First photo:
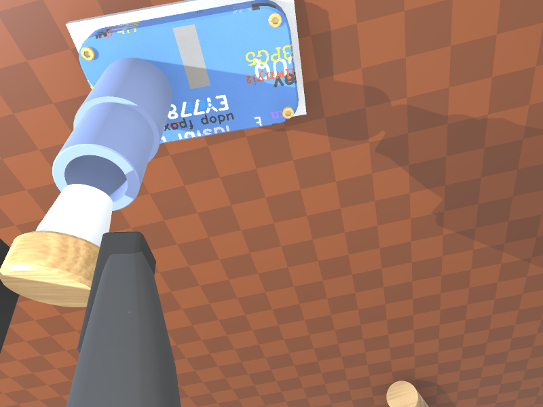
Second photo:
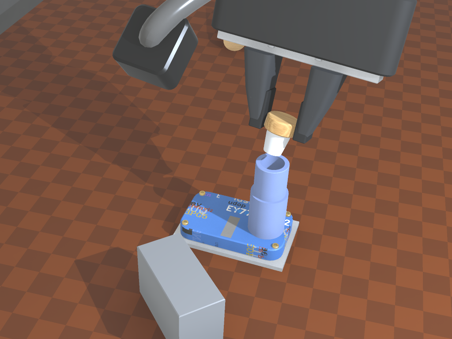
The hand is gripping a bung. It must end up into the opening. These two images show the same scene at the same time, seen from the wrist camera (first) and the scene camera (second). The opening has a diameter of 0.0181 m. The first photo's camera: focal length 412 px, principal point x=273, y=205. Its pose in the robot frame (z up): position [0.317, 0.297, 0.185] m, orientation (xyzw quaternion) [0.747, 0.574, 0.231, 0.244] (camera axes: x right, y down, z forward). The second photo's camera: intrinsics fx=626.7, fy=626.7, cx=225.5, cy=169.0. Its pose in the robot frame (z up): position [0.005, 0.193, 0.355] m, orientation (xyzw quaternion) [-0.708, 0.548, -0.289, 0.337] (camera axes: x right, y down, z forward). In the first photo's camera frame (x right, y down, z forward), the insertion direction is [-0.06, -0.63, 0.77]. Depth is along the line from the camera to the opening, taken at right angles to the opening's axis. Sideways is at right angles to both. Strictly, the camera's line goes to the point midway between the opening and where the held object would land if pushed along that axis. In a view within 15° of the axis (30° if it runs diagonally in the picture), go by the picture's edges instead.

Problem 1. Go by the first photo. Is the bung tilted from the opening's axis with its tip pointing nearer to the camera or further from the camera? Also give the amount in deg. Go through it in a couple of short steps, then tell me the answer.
If it were straight, the bung would be seen about 42° from end-on
It's seen about 60° from end-on
Its rear end leans 60 - 42 = 18° further from the camera, so its tip points nearer to the camera
Final answer: 18° nearer
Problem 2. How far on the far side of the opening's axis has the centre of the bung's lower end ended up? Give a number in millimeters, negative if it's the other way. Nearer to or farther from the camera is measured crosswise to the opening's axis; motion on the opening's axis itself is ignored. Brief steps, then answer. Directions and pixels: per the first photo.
The first photo: tip at x=88, y=198, opening at x=96, y=180
The second photo: tip at x=272, y=151, opening at x=272, y=162
Let g be the gap along the axis, d the offset away from the first photo's camera, and s the offset to the right in the first photo
s ≈ 0.0 mm
In the first photo it looks 5.5 mm out along the axis: 0.64 g + 0.77 d = 5.5
In the second photo it looks -1.1 mm across the axis (right is positive): 0.8 d - 0.6 s = -1.1
Solving: g = 10.2 mm, d = -1.4 mm
Final answer: -1.4
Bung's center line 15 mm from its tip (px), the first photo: x=70, y=245
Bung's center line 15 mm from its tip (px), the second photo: x=278, y=133
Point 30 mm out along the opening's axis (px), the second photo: x=276, y=128
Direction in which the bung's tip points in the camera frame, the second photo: [-0.28, 0.87, 0.41]
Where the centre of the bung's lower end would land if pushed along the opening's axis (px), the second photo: x=271, y=163
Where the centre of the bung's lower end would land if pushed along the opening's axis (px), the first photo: x=98, y=177
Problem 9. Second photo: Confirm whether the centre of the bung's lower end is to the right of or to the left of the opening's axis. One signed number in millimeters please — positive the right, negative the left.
-1.1
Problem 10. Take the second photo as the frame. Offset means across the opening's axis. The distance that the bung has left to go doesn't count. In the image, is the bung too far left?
Yes
